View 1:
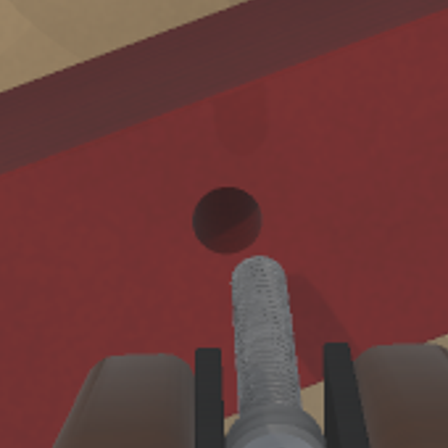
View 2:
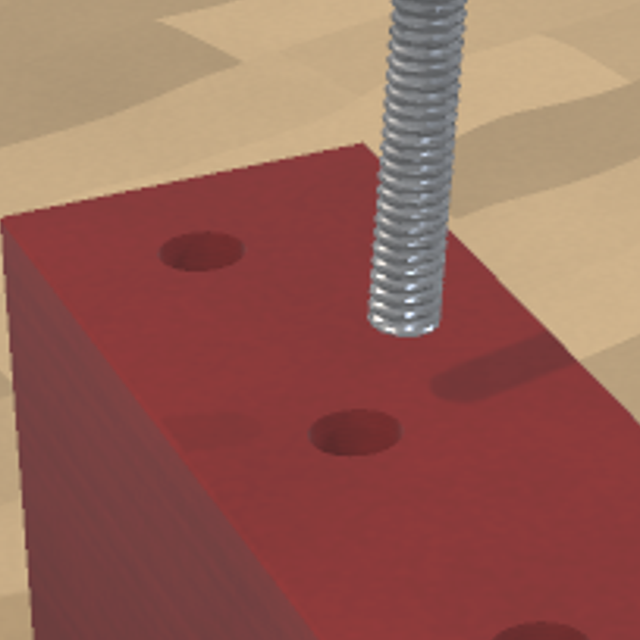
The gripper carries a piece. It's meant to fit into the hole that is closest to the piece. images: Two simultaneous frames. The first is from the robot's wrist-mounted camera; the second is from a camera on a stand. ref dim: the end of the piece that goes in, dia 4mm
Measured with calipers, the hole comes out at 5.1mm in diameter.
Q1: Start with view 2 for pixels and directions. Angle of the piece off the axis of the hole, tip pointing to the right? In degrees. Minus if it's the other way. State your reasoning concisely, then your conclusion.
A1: Tip at [403, 321]
10 mm back along its center line: [417, 151]
If it were straight, that would be at [397, 152]
The difference has a component of 19.7 px to the right
At about 19.23 px/mm, that's 19.7 / 19.23 = 1.0 mm
Its back end leans asin(1.0 / 10) = 6° that way, so its tip points to the left
So: -6
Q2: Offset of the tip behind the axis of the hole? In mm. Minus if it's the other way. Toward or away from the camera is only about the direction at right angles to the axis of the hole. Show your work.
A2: View 2: tip at [403, 321], hole at [355, 432]
View 1: tip at [258, 280], hole at [227, 220]
Let g be the gap along the axis, d the offset away from view 2's camera, and s the offset to the right in view 2
s ≈ 2.8 mm
In view 2 it looks 5.8 mm out along the axis: 0.87 g + 0.49 d = 5.8
In view 1 it looks 2.0 mm across the axis (right is positive): 1.0 d - 0.07 s = 2.0
Solving: g = 5.4 mm, d = 2.2 mm
So: 2.2
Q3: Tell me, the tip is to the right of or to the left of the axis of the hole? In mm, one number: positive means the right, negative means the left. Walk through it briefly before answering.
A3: Tip at [403, 321], hole at [355, 432]
Gap along the axis ≈ 5.4 mm
Pushed straight in, it lands at [406, 410]
Its miss has a component of 52.0 px to the right
Scale that way ≈ 18.79 px/mm
Offset = 52.0 / 18.79 = 2.8 mm
So: 2.8
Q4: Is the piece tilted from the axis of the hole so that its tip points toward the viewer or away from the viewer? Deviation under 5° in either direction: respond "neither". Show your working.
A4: Tip at [403, 321]
10 mm back along its center line: [417, 151]
If it were straight, that would be at [397, 152]
The difference has a component of 0.8 px away from the viewer
At about 8.23 px/mm, that's 0.8 / 8.23 = 0.1 mm
Its back end leans asin(0.1 / 10) = 1° that way, so its tip points toward the viewer
So: neither
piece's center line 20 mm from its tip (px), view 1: [270, 412]
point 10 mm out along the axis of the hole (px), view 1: [229, 262]
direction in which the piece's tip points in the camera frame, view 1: [-0.10, -0.24, 0.96]
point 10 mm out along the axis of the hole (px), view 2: [348, 265]
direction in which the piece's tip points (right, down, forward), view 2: [-0.10, 0.92, 0.39]
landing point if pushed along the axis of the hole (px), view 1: [256, 257]
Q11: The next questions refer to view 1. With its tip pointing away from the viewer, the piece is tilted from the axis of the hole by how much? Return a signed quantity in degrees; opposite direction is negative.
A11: -6
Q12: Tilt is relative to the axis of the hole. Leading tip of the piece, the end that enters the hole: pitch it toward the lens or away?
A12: Away
